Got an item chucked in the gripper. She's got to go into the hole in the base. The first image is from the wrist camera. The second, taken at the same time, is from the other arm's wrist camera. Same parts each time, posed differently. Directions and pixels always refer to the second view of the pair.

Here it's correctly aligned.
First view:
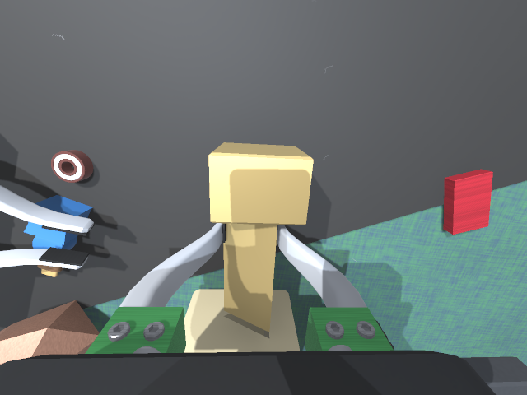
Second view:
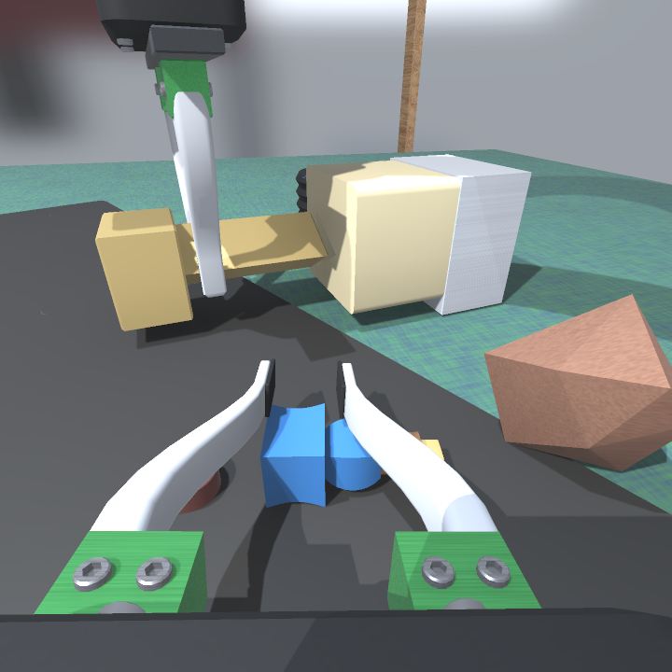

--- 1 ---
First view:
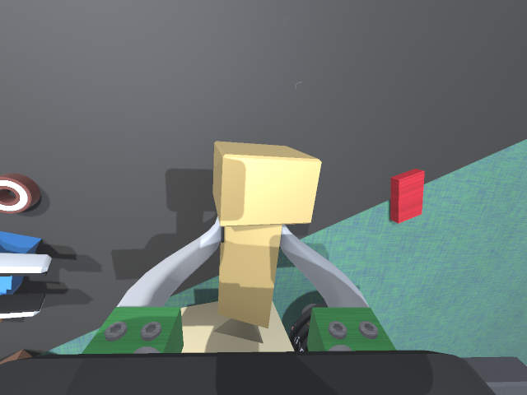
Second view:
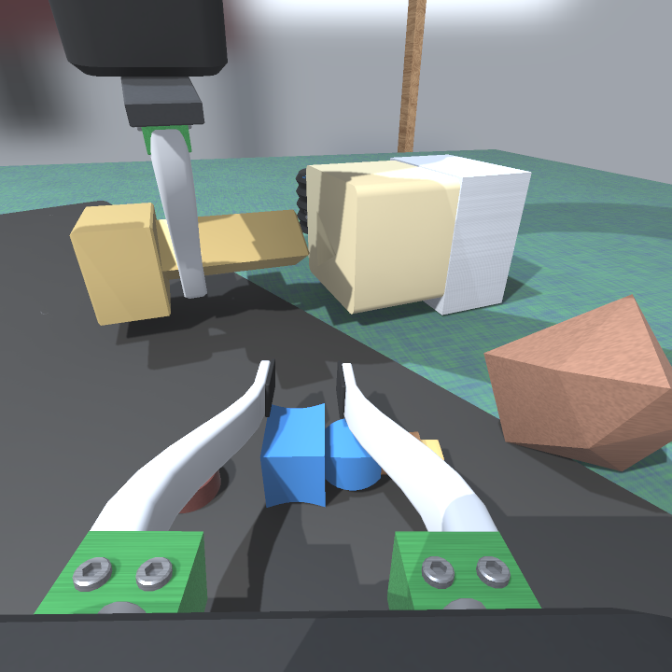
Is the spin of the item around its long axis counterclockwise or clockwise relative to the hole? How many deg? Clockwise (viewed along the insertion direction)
1 deg clockwise
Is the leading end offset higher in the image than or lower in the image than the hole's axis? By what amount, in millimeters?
1.9 mm higher
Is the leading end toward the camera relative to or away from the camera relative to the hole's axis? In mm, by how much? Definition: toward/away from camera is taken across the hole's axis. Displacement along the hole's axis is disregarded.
1.8 mm away
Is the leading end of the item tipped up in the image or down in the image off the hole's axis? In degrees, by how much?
1 deg down
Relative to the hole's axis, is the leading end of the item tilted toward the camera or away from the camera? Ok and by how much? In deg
2 deg toward
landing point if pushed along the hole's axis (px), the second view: [321, 240]

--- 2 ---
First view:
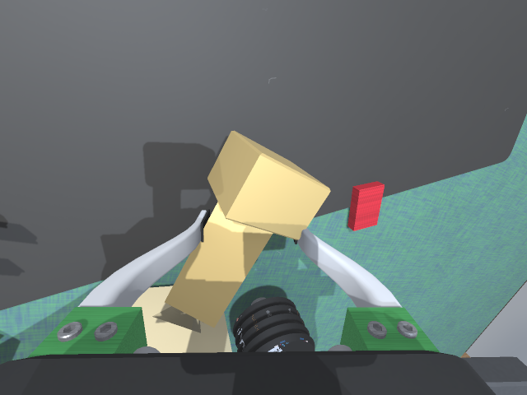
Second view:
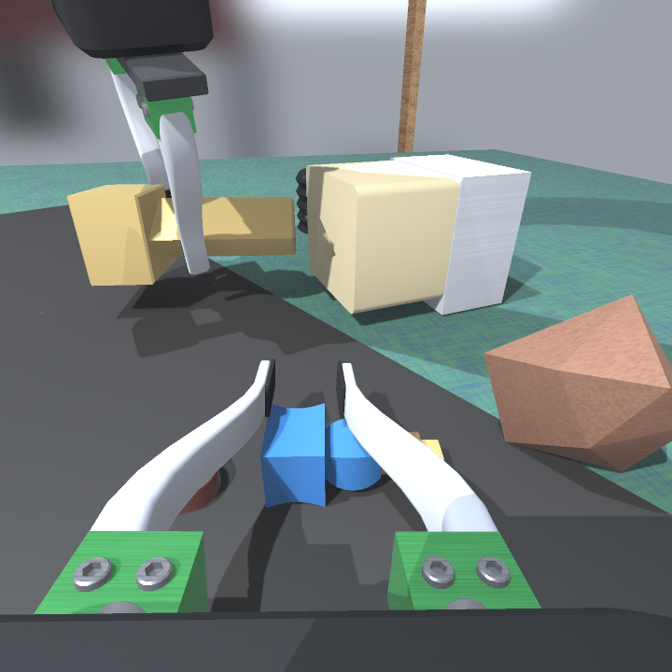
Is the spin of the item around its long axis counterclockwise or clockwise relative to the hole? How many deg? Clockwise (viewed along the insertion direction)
4 deg counterclockwise
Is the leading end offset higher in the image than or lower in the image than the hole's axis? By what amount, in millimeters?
8.9 mm higher
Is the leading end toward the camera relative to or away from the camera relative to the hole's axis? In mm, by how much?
1.8 mm away
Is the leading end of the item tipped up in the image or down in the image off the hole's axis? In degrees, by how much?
6 deg down
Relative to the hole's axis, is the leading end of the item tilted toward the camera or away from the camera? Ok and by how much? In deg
17 deg toward
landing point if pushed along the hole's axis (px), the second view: [319, 227]

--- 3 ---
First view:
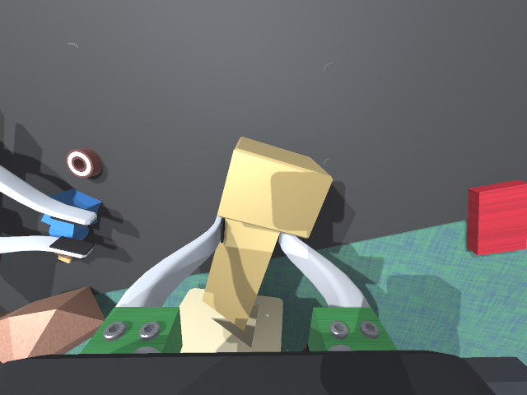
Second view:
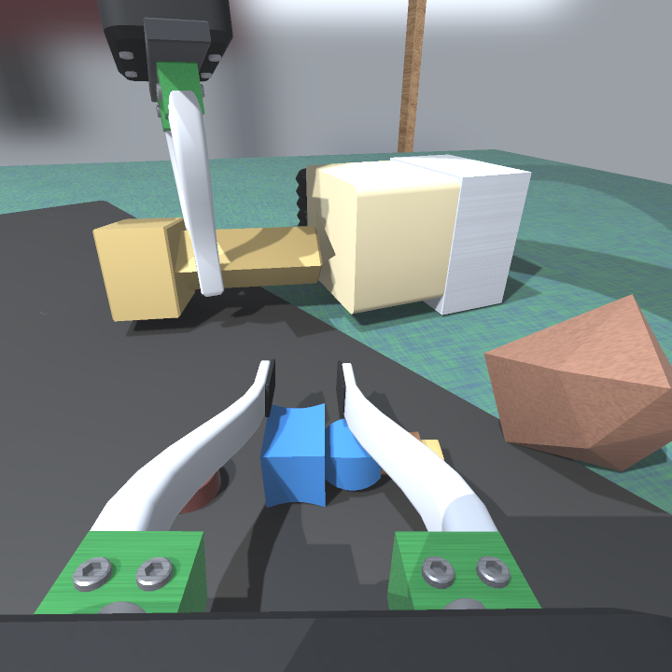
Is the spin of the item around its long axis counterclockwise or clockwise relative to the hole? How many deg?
9 deg counterclockwise
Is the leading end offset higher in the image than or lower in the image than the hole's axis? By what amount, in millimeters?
7.2 mm lower
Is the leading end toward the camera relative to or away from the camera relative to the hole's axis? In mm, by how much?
5.5 mm toward
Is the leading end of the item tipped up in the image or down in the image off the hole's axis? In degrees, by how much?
5 deg down
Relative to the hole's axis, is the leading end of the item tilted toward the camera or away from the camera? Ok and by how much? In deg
13 deg toward
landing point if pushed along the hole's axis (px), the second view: [328, 257]

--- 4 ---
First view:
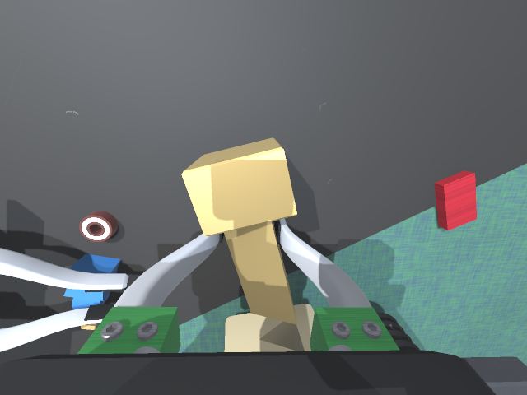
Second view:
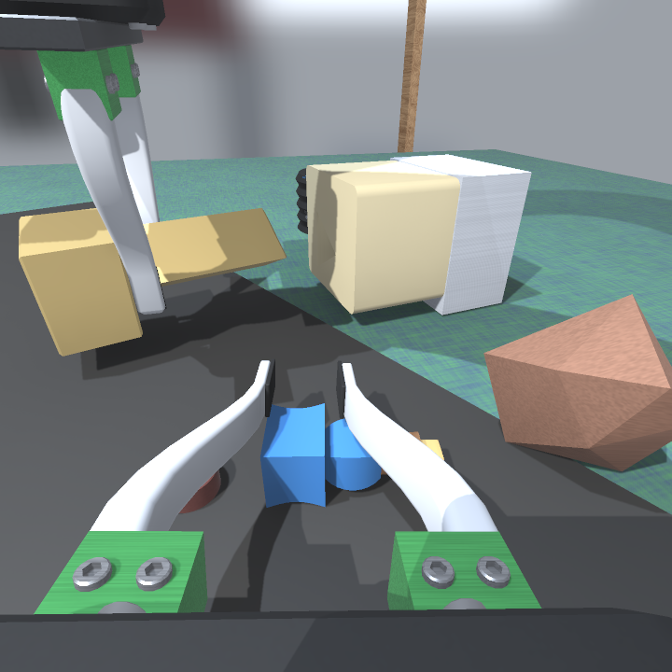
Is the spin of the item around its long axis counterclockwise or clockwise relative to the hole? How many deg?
5 deg clockwise
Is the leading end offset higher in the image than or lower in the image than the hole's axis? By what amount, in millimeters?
3.3 mm higher
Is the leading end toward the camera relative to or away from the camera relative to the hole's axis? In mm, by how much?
5.2 mm toward
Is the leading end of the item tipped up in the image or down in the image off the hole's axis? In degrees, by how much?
3 deg up
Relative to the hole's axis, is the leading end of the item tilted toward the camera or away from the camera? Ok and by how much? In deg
9 deg away
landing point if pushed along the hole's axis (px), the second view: [325, 237]
